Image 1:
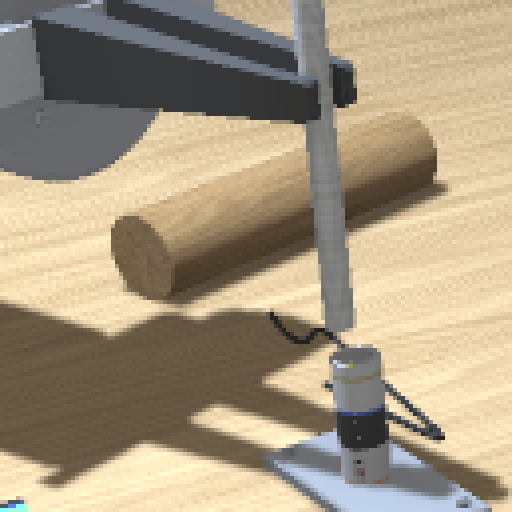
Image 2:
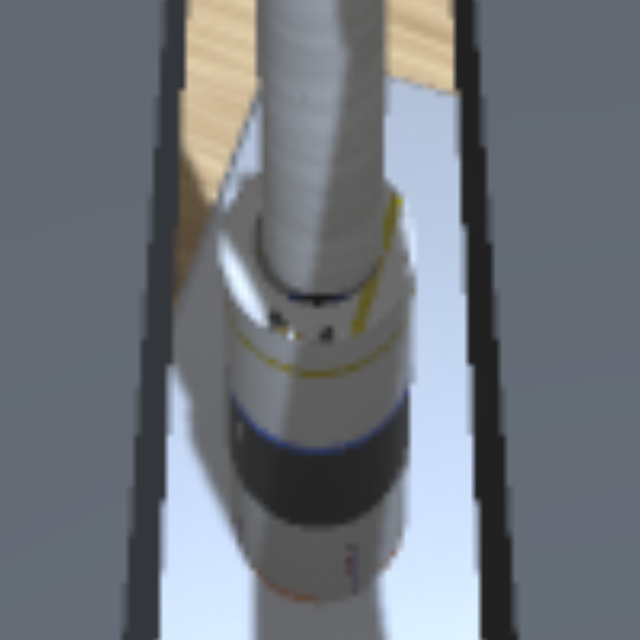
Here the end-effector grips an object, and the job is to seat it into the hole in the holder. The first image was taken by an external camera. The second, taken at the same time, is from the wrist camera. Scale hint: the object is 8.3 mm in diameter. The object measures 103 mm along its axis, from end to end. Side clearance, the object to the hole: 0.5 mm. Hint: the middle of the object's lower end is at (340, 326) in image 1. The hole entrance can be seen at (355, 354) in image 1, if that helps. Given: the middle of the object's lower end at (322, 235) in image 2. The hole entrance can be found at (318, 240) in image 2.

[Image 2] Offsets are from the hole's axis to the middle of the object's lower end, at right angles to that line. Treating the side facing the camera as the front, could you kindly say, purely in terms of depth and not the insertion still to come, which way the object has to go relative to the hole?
Toward the back
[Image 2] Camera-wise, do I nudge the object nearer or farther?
farther
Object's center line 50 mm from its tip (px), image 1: (322, 154)
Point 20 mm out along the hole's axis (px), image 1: (348, 288)
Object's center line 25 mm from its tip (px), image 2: (321, 9)
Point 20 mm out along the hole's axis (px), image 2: (318, 72)
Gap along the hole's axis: 7.8 mm
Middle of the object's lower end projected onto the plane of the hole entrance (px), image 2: (322, 298)
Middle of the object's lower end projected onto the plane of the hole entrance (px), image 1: (343, 352)
